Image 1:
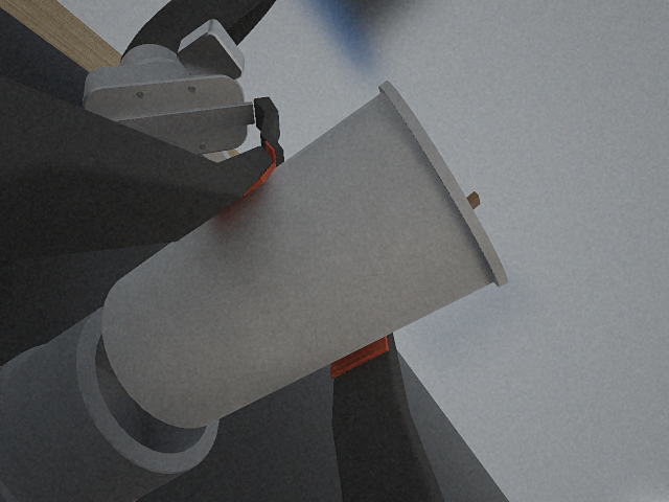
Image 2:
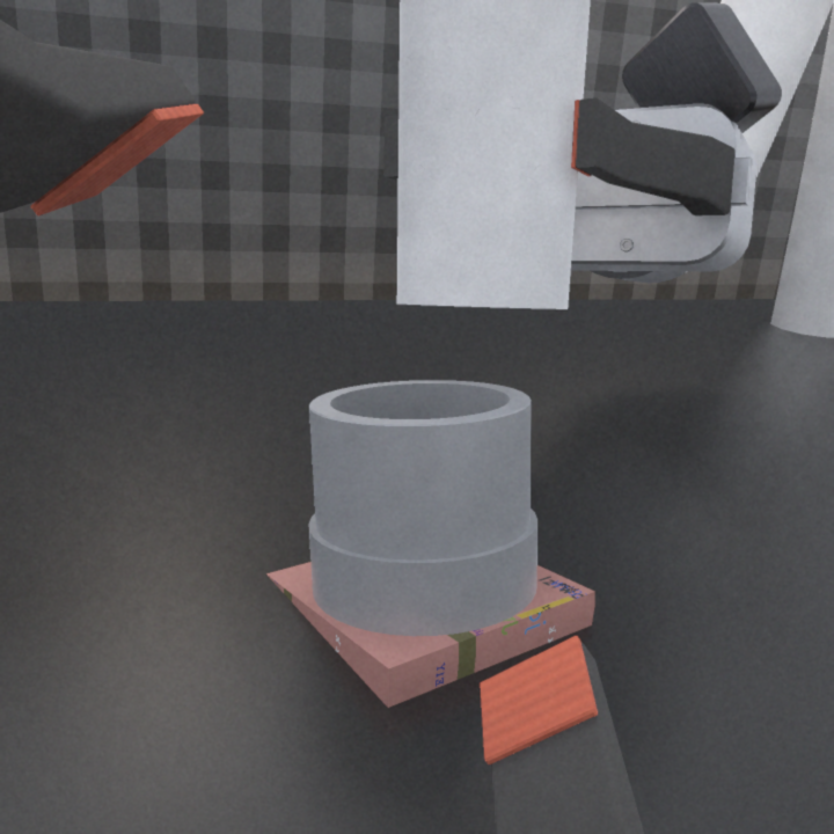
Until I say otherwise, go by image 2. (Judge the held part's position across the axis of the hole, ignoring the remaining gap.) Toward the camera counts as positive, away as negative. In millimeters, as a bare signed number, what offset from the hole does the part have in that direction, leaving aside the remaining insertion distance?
-8.9
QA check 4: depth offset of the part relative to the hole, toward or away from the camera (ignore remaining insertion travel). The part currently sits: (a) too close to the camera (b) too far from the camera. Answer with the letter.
b
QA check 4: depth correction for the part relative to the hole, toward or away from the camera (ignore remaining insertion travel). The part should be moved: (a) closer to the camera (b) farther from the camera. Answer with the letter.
a
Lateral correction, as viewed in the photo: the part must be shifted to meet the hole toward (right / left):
Left
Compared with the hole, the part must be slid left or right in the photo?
Left
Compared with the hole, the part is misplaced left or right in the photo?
Right
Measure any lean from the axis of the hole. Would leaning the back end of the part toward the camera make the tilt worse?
No
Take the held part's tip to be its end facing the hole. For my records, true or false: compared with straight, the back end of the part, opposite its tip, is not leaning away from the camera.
False
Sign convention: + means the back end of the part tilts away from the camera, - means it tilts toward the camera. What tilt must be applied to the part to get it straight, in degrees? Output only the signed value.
-5
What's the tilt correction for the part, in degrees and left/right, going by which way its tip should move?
3° right
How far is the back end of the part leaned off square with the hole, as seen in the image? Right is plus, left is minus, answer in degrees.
3°
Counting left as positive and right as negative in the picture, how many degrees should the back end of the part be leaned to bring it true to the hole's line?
3°
